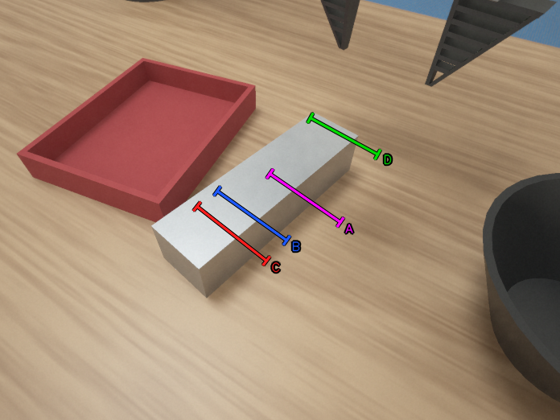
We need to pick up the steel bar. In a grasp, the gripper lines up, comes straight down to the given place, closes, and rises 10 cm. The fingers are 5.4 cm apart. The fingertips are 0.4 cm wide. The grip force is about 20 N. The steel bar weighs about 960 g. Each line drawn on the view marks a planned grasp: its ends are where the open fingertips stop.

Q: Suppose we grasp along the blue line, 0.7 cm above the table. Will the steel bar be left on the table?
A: No.
